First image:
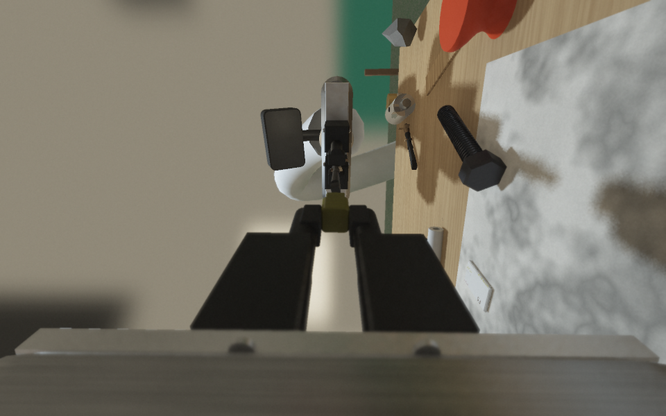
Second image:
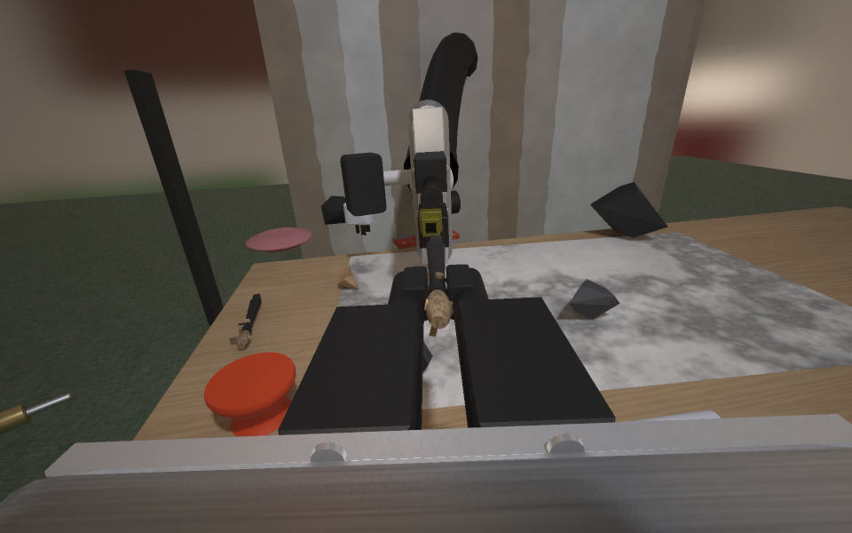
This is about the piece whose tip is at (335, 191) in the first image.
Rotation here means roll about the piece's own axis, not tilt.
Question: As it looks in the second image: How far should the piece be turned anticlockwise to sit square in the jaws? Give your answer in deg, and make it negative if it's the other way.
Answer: +14.6
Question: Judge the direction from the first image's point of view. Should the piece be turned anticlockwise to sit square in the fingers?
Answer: No
